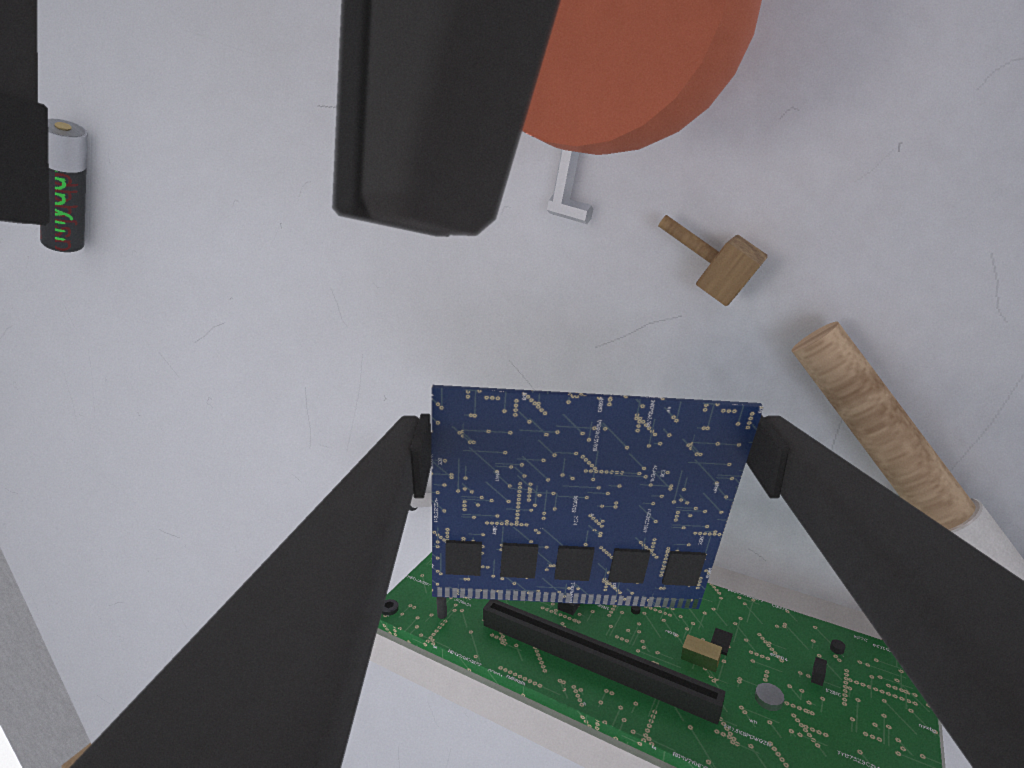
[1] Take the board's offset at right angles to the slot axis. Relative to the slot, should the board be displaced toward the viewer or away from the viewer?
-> Away from the viewer
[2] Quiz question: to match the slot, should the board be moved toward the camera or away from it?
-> Away from it
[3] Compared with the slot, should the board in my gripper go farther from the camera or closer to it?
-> It should go farther from the camera.
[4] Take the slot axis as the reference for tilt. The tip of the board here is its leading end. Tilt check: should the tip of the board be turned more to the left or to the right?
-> right
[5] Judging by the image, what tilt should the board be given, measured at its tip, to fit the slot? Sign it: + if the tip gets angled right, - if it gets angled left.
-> 4.4°
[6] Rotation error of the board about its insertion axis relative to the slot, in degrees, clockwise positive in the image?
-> -28.8
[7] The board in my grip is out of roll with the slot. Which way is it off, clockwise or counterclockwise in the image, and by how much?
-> Counterclockwise, by 28.8°.
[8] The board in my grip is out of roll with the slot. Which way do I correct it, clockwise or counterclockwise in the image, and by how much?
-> Clockwise, by 28.8°.
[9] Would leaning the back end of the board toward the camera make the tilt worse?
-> Yes
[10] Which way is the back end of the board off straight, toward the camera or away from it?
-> Toward the camera, by 7.3°.
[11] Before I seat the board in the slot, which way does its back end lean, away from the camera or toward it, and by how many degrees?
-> Toward the camera, by 7.3 degrees.
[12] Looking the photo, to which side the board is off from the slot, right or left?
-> Left
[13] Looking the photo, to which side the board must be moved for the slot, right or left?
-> Right
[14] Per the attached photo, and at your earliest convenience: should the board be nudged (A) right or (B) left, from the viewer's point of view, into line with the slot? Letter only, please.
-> A
